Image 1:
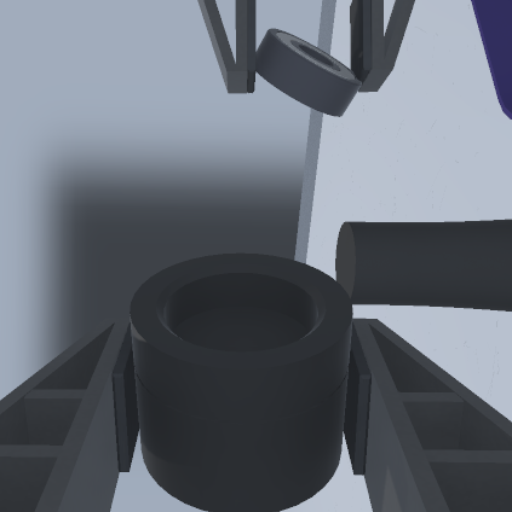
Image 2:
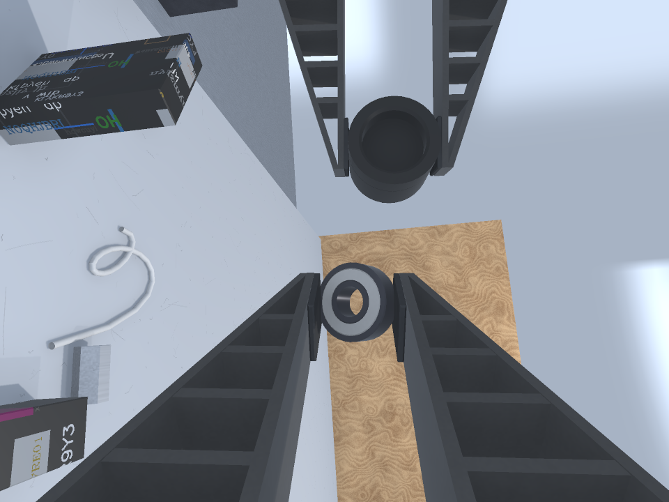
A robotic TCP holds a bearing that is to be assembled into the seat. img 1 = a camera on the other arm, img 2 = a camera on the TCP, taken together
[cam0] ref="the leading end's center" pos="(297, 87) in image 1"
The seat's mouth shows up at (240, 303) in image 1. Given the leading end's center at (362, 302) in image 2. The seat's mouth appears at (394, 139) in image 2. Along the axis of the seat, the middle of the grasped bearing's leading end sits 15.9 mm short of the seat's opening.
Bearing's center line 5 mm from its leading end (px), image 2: (352, 301)
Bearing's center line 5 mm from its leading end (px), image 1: (311, 64)
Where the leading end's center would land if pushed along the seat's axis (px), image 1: (294, 167)
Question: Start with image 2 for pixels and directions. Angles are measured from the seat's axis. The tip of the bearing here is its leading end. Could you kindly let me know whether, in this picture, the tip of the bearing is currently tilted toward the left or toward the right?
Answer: The tip is tilted toward the right.
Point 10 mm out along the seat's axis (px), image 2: (397, 125)
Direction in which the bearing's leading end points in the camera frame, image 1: [-0.46, 0.77, 0.44]
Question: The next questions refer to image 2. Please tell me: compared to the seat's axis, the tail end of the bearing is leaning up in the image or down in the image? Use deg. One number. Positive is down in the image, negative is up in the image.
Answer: -1.0
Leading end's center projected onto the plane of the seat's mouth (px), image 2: (361, 303)
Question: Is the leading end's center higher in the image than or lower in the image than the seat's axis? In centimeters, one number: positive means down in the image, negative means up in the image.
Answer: 5.20
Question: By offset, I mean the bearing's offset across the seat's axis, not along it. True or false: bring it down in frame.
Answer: False
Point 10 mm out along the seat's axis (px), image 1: (240, 236)
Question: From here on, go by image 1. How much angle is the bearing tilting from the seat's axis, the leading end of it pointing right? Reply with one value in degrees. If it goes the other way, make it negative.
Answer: -28.6
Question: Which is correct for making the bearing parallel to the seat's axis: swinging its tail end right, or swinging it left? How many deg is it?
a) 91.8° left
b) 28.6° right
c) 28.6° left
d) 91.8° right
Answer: c
